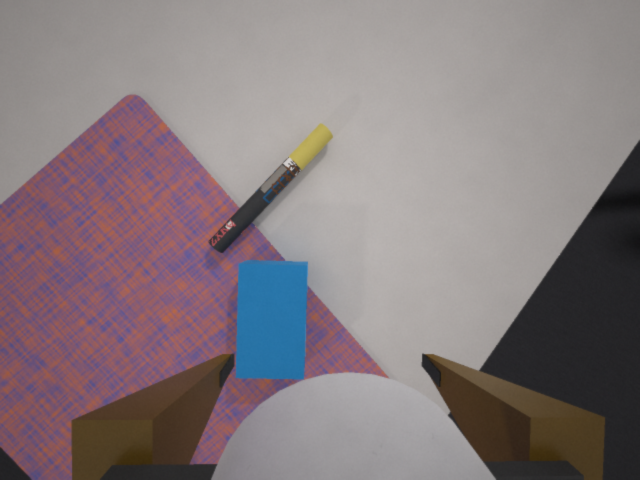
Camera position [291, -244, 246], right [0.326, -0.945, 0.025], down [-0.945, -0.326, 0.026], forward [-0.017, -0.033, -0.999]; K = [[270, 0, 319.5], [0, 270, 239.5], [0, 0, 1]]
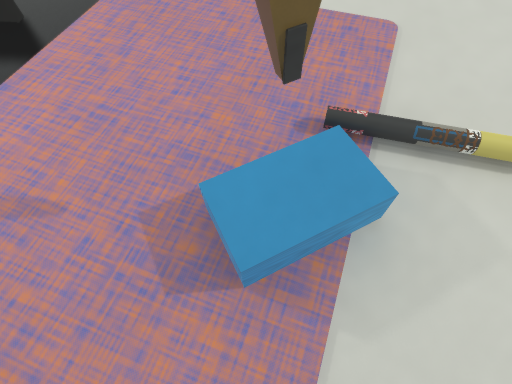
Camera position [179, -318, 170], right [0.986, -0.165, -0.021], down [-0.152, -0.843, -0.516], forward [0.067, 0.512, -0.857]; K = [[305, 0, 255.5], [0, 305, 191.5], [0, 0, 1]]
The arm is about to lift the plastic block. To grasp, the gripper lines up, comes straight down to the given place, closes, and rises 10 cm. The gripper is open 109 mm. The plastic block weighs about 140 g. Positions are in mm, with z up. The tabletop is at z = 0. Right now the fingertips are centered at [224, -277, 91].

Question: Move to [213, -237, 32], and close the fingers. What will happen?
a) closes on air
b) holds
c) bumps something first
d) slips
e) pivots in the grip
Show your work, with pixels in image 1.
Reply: Open fingertips: [203, 321] and [341, 322]
Their height above the table: 32 mm
Way in: clear.
Between the pads: nothing. They close 3 mm short of it.
Answer: a

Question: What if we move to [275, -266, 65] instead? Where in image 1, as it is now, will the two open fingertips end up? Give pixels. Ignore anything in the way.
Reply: [254, 265] and [416, 266]

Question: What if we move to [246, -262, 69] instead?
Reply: [233, 304] and [398, 305]

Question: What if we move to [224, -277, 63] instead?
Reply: [246, 340] and [405, 340]

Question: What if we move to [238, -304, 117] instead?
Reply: [281, 374] and [502, 374]

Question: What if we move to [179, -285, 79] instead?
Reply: [230, 421] and [402, 420]

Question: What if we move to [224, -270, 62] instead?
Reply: [237, 336] and [395, 337]

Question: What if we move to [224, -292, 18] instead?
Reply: [276, 324] and [403, 325]

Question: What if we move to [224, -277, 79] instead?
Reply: [240, 350] and [413, 350]
